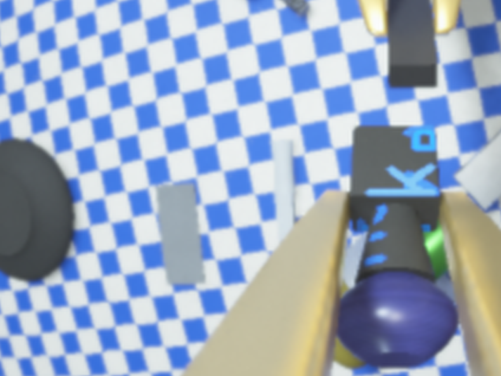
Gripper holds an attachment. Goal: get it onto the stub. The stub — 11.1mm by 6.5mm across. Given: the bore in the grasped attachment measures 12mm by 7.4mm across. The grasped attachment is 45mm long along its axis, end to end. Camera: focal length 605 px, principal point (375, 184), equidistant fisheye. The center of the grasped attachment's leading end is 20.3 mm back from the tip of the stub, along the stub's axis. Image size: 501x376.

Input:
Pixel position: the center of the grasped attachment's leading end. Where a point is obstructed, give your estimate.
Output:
(394, 144)

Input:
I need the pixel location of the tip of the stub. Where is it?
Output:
(413, 76)

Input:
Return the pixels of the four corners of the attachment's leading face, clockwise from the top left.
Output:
(352, 124), (436, 124), (433, 162), (355, 162)

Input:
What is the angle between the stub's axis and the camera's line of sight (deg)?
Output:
36

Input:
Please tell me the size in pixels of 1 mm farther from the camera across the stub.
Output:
3.6

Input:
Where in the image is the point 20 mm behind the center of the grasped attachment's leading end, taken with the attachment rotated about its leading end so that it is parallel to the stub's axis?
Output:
(395, 222)

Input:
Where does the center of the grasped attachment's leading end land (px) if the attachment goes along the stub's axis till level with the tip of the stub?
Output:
(393, 82)

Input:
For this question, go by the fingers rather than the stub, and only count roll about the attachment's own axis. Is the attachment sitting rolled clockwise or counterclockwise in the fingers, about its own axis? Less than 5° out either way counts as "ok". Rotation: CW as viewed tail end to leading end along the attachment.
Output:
ok

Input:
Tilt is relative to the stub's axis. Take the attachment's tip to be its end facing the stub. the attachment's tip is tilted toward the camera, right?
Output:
yes

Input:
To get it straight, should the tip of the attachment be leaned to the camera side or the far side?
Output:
Lean it 6° to the far side.

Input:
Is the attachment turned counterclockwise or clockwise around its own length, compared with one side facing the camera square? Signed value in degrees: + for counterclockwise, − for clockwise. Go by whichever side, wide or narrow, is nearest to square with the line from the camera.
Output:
0

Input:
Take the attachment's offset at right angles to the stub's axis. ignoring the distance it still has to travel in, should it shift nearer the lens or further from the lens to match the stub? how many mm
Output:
nearer the lens, 1.3 mm

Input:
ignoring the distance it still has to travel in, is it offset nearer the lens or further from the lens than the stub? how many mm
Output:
further from the lens, 1.3 mm

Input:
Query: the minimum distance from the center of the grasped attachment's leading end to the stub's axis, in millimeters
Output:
4.6
